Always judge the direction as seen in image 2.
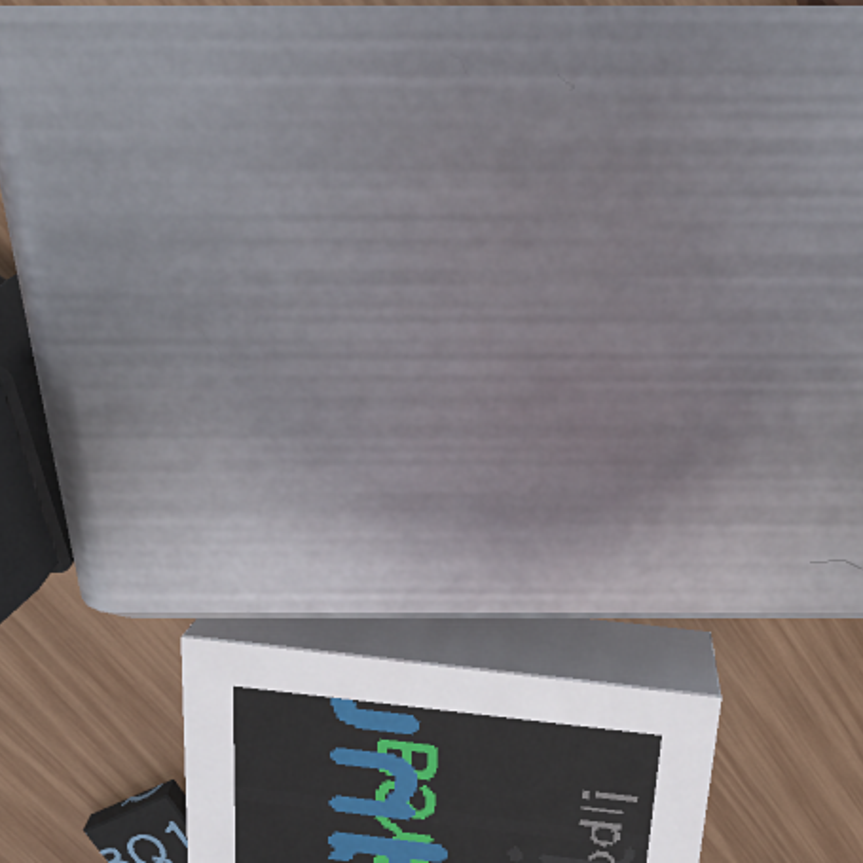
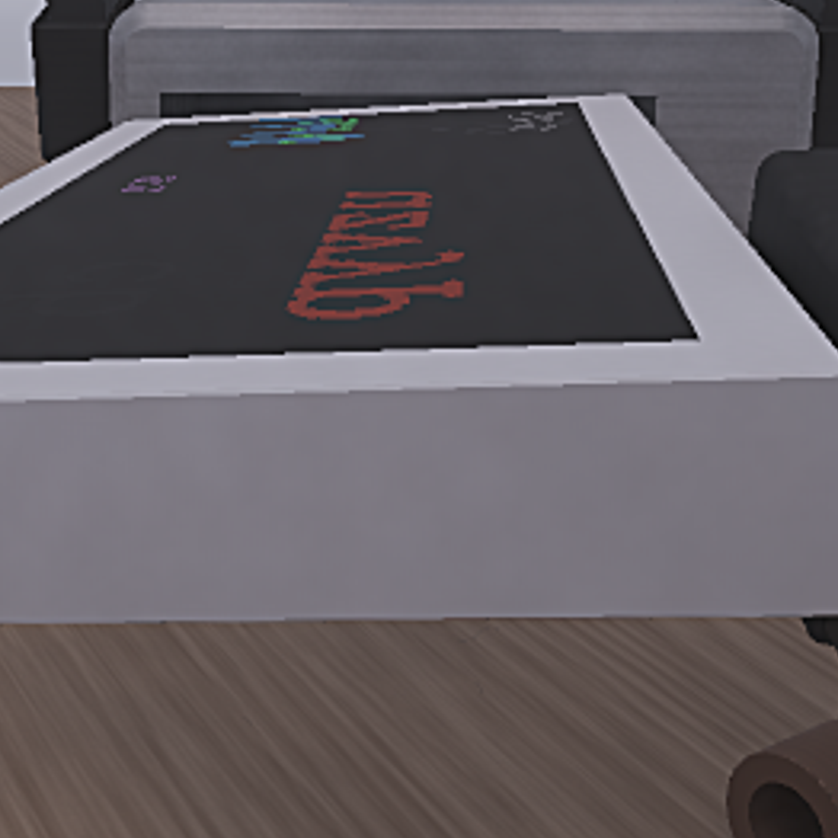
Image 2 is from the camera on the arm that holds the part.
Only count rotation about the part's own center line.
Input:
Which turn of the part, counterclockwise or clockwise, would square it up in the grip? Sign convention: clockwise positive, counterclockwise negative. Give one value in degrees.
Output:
3
